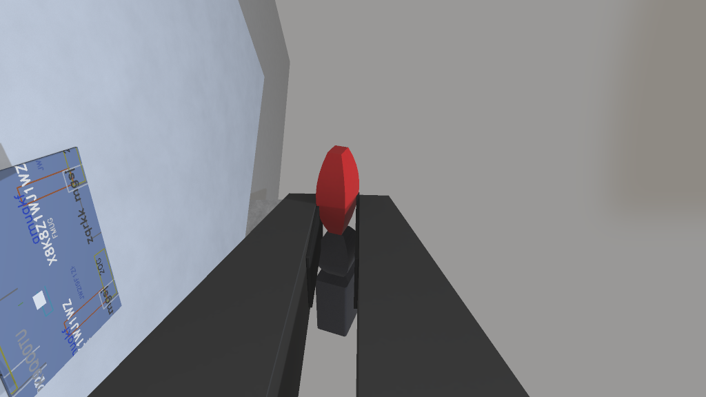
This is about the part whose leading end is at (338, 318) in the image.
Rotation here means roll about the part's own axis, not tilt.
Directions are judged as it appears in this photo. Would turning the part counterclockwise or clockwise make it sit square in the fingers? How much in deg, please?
counterclockwise, 18.7 deg
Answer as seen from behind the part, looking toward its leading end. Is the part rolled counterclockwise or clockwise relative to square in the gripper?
clockwise
